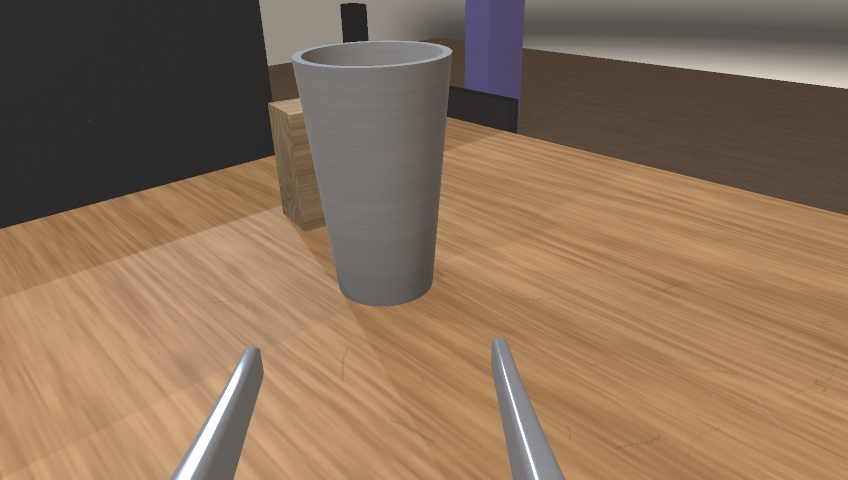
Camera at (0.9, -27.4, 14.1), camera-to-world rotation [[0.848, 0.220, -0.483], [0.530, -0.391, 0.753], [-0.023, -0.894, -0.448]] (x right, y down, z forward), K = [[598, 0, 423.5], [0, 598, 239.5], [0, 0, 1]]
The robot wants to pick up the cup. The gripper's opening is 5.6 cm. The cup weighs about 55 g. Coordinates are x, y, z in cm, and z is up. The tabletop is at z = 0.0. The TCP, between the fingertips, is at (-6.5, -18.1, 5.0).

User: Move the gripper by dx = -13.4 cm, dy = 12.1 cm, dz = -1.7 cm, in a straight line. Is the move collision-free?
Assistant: No

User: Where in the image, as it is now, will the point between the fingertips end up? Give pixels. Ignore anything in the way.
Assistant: (306, 175)

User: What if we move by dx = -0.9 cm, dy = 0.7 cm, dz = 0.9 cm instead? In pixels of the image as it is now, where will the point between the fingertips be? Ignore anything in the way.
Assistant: (364, 301)

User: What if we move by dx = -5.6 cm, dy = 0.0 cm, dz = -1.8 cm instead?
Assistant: (230, 346)
